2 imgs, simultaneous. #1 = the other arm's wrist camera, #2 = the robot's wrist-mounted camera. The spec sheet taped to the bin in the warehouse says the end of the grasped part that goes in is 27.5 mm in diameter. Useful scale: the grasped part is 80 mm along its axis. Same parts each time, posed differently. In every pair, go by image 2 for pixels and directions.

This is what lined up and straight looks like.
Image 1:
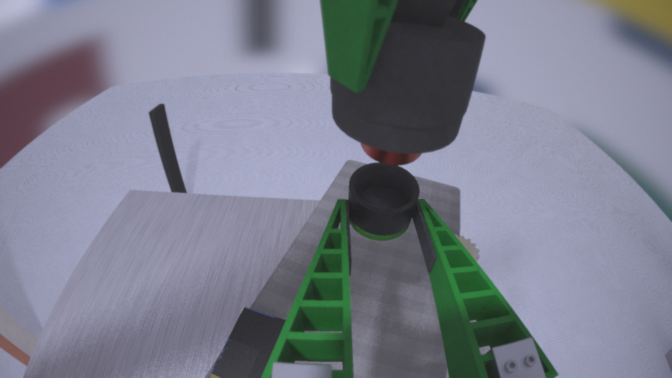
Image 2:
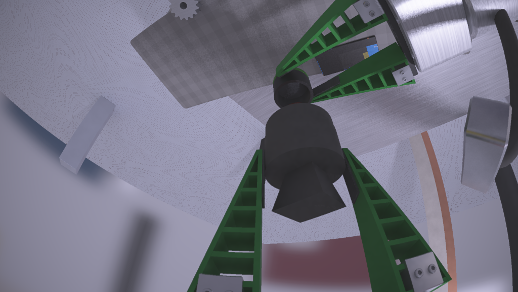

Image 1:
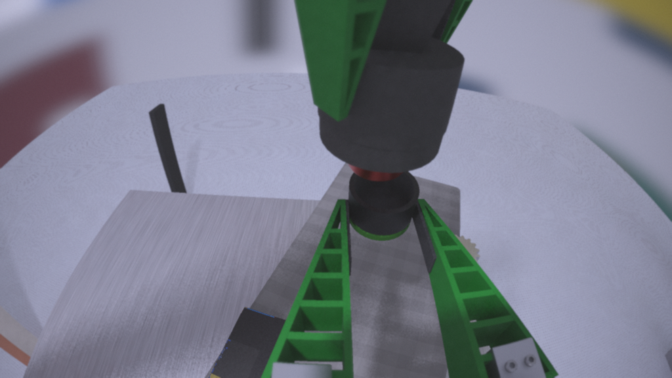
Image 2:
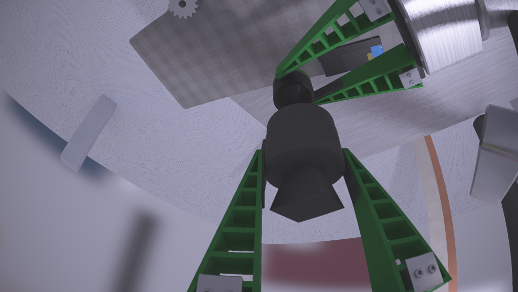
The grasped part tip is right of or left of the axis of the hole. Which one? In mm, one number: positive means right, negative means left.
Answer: 1.9
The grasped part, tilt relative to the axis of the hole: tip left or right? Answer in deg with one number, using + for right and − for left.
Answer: 1
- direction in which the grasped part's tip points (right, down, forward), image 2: [0.05, -0.77, 0.64]

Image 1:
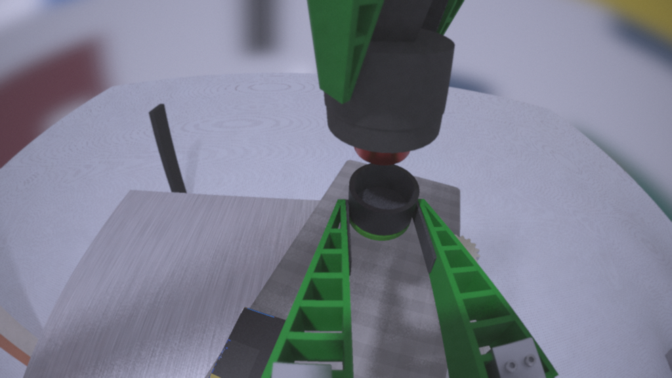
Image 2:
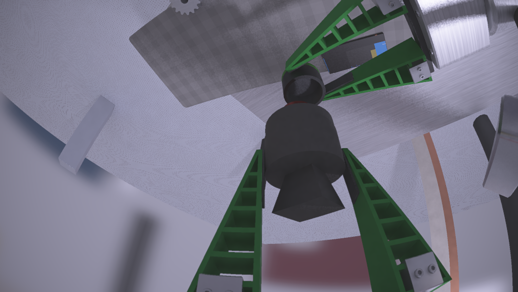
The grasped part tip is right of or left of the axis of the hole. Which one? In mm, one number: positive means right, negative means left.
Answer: -9.3
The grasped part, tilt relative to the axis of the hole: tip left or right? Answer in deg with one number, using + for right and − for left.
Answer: 1
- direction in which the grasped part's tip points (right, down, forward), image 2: [0.01, -0.81, 0.59]

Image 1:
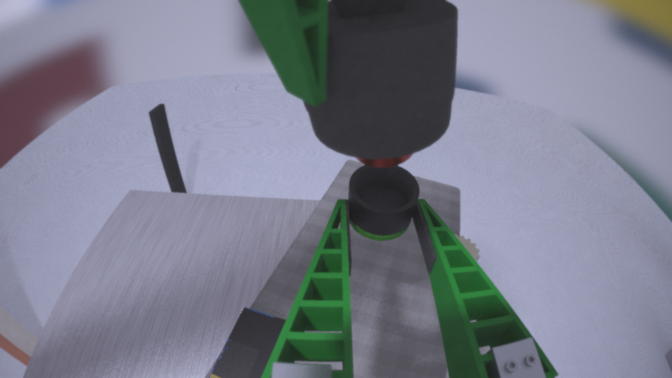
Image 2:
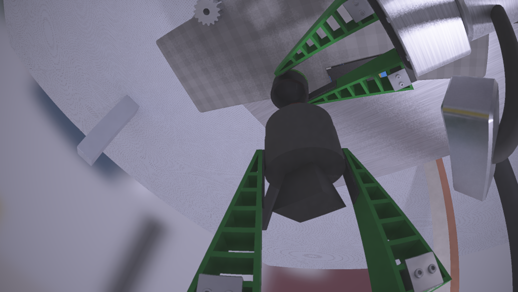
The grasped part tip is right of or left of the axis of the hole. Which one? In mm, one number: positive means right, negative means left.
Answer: 7.5
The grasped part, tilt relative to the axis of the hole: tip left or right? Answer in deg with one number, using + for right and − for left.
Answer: -9
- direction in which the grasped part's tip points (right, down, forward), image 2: [0.01, -0.77, 0.64]
